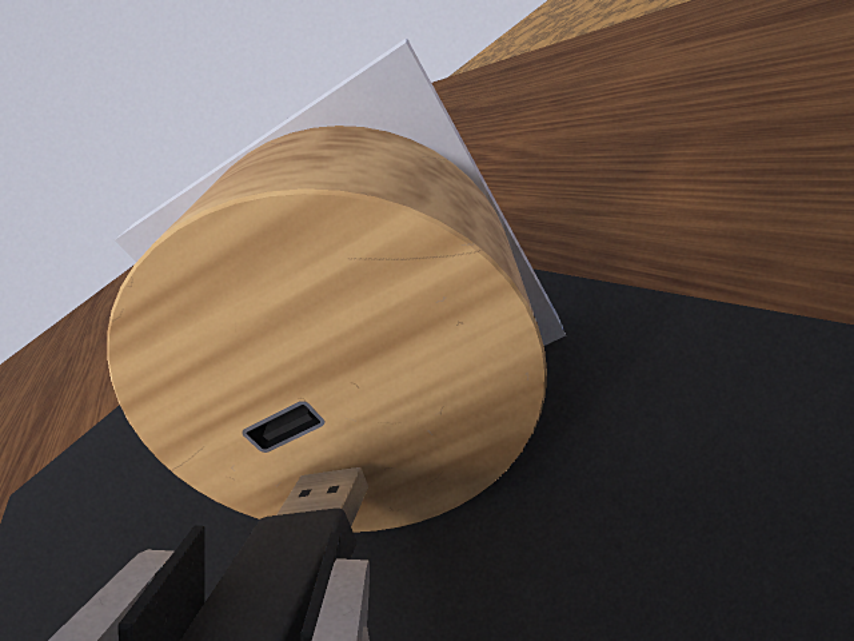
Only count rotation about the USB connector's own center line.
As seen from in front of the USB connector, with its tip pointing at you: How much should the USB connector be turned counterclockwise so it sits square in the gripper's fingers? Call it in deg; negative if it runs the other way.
20.2
